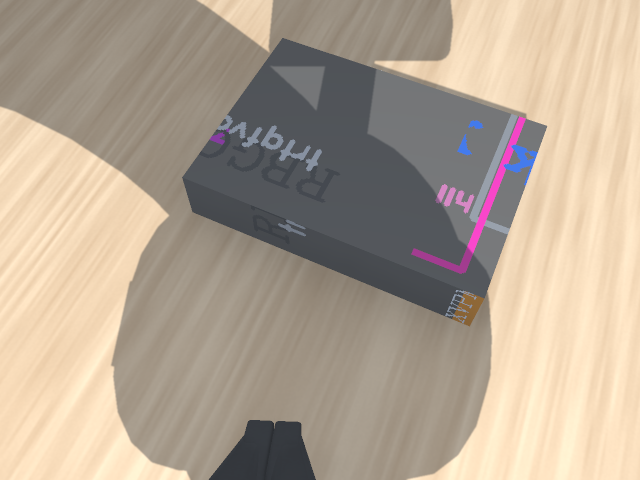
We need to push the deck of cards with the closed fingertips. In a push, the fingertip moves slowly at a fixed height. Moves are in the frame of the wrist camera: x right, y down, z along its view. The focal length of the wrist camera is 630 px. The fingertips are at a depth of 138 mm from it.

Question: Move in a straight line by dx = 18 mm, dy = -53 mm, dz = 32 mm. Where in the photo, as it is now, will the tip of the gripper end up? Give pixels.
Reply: [349, 210]

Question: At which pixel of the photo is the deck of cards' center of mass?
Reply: [368, 169]

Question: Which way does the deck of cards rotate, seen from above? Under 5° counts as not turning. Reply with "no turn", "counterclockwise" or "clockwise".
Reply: no turn

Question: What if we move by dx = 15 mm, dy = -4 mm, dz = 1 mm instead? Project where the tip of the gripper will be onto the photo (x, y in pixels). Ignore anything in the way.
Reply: [340, 423]

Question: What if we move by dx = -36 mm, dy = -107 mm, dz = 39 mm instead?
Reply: [156, 21]

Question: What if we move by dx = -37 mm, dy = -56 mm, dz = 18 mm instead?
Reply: [131, 196]

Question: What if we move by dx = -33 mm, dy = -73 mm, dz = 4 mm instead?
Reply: [128, 117]
